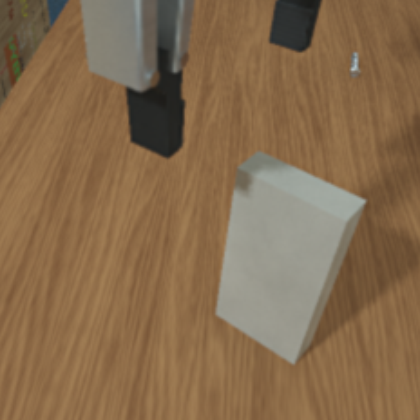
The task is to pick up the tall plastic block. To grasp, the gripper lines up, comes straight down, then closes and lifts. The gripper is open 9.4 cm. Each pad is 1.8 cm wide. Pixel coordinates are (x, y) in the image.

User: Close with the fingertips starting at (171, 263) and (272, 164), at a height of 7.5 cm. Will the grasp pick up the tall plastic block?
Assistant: Yes
